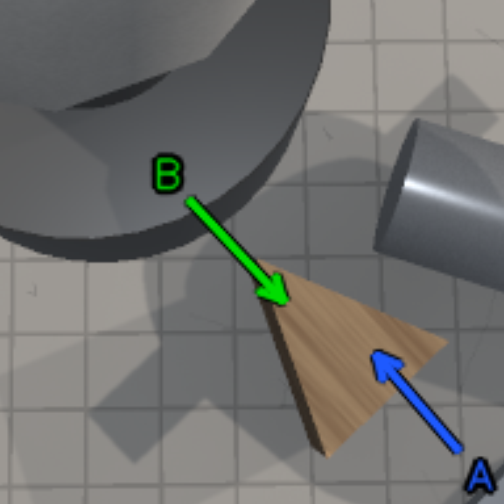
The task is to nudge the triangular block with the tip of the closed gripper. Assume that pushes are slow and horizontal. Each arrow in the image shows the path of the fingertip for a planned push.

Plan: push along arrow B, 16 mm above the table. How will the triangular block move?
It slides along with almost no turn.
